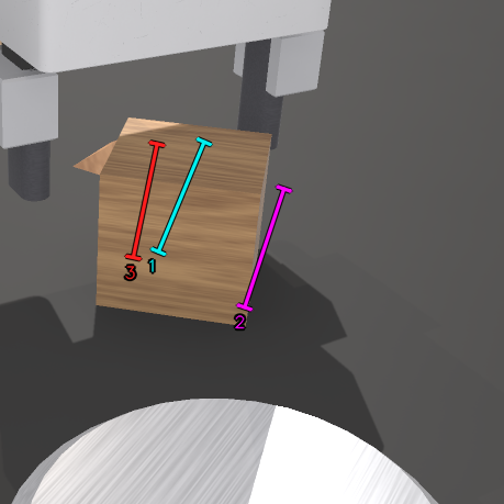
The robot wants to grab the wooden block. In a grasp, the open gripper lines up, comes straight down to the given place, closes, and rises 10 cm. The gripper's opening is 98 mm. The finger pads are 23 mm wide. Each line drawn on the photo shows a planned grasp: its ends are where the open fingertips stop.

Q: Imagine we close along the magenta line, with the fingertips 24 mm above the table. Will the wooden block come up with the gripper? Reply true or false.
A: true
